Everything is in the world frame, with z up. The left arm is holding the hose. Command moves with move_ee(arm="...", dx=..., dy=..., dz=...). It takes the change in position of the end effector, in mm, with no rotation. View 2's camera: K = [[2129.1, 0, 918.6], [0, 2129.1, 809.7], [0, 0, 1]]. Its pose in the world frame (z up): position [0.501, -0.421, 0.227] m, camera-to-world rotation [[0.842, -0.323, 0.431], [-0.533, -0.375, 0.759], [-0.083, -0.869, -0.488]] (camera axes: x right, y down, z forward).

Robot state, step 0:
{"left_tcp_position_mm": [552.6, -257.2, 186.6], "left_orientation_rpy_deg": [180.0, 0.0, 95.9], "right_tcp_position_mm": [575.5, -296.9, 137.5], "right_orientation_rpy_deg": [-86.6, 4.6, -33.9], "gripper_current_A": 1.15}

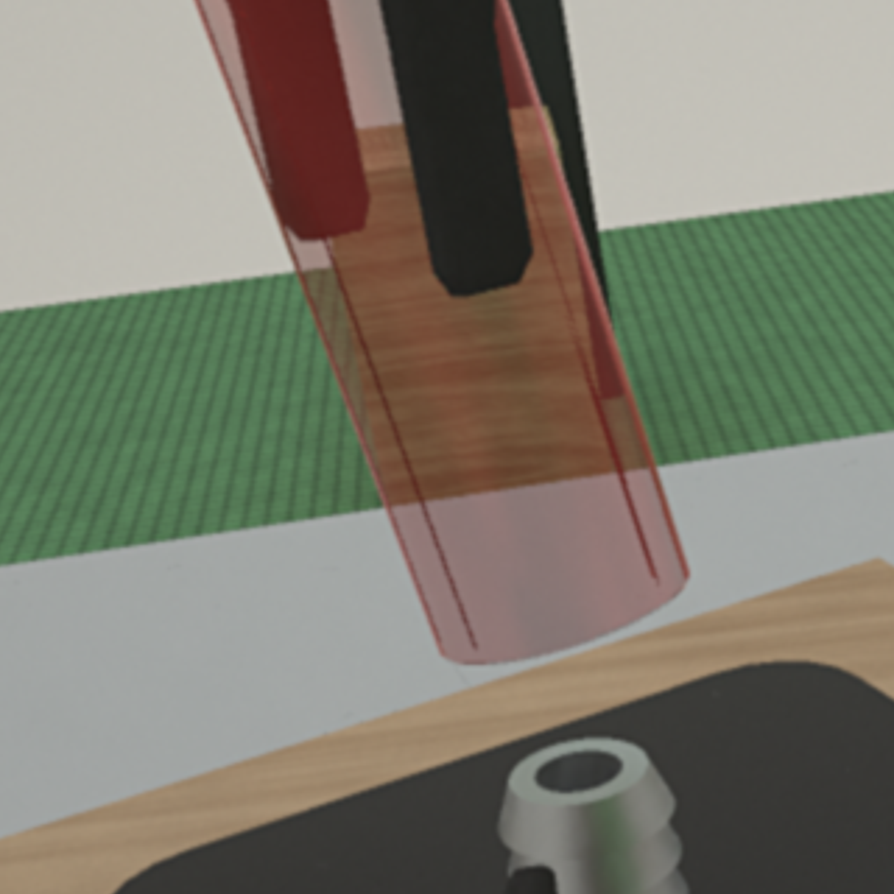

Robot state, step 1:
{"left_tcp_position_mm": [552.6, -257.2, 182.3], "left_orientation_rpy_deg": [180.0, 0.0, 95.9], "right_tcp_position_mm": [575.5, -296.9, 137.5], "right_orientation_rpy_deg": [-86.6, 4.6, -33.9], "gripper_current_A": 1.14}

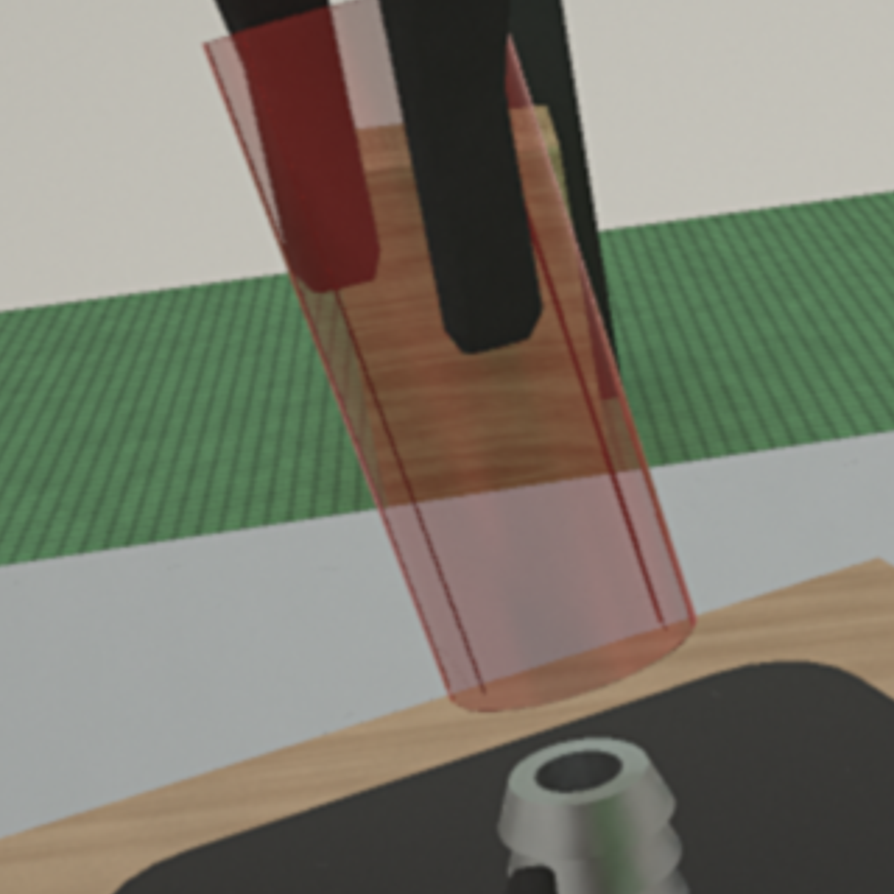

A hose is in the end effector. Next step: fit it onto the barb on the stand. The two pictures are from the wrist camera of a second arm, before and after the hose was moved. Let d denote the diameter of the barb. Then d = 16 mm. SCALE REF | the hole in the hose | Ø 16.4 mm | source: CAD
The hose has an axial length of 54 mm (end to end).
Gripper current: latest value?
1.14 A

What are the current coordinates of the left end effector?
[552.6, -257.2, 182.3]

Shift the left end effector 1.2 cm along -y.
move_ee(arm="left", dx=0.0, dy=-12.0, dz=0.0)

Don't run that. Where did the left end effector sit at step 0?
[552.6, -257.2, 186.6]
